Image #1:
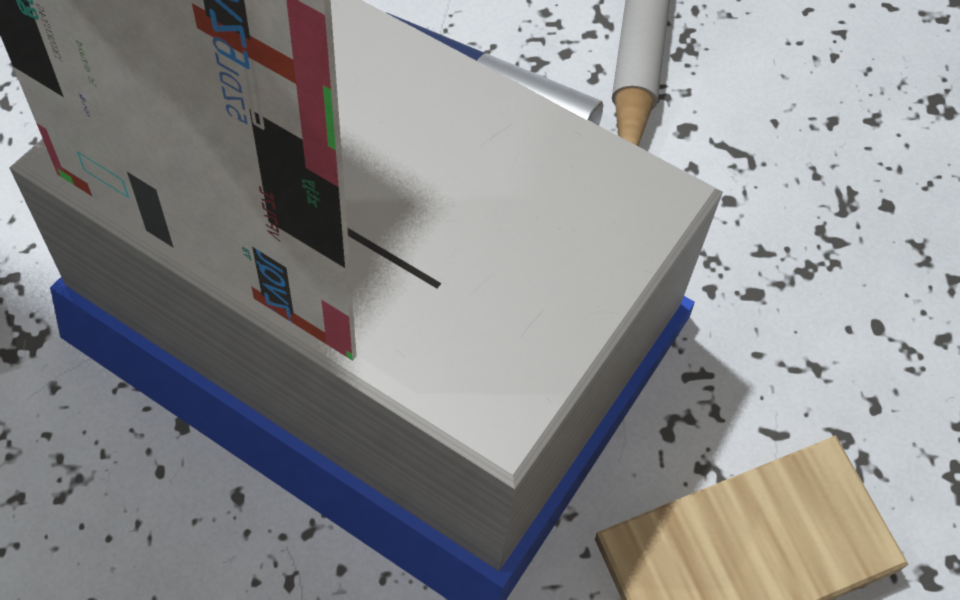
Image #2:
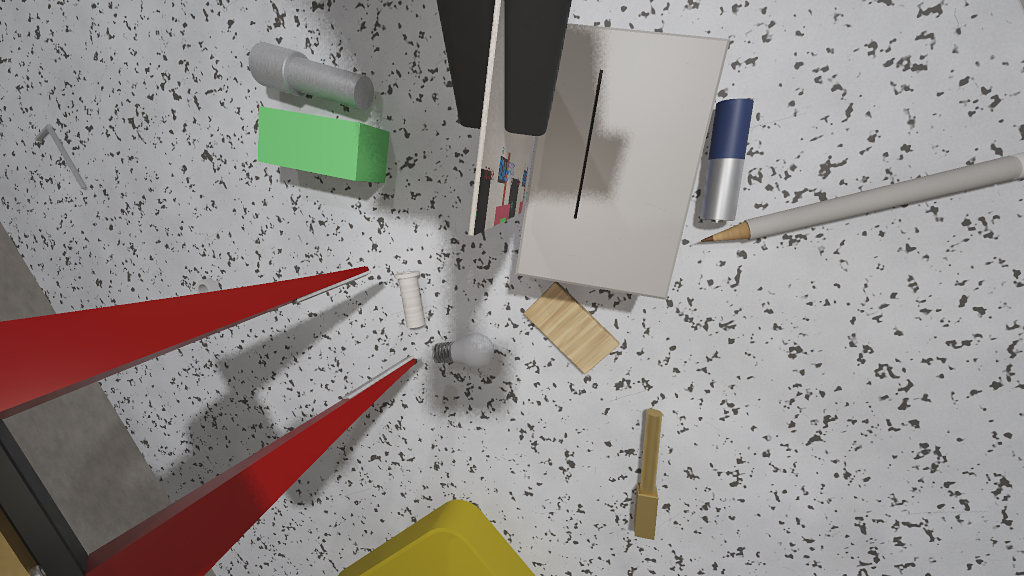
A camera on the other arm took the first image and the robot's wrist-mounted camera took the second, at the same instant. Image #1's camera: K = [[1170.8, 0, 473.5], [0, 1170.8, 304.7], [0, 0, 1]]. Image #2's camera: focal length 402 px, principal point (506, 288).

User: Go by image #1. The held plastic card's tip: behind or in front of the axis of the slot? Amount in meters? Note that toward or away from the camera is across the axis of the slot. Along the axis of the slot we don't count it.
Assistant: in front, 0.0142 m

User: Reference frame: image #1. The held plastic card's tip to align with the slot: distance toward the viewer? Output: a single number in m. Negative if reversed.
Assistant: -0.0142

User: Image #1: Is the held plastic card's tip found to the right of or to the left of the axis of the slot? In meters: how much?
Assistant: left, 0.0155 m

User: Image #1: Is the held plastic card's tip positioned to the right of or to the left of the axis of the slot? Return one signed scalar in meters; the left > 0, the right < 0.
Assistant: 0.0155

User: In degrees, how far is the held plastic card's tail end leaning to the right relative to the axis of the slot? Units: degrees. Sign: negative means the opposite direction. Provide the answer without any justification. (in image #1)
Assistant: 0

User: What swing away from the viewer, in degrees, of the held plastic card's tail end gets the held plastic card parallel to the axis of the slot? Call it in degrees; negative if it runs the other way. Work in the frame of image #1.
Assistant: 0
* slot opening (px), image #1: (296, 201)
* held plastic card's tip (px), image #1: (201, 262)
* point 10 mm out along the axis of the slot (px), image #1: (290, 161)
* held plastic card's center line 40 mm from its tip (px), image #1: (148, 66)
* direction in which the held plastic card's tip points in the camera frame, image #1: [-0.05, 0.52, 0.85]
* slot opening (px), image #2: (587, 147)
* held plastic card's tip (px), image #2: (531, 138)
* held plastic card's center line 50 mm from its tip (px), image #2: (515, 112)
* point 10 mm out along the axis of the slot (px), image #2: (589, 144)
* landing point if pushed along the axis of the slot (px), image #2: (533, 141)
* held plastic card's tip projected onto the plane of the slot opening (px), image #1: (210, 296)

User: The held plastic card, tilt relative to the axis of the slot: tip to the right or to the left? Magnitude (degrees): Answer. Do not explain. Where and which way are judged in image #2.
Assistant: 0 degrees

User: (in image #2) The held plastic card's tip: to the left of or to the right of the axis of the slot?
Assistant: left

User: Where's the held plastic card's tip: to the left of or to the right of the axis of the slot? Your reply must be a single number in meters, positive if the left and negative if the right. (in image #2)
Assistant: 0.0209
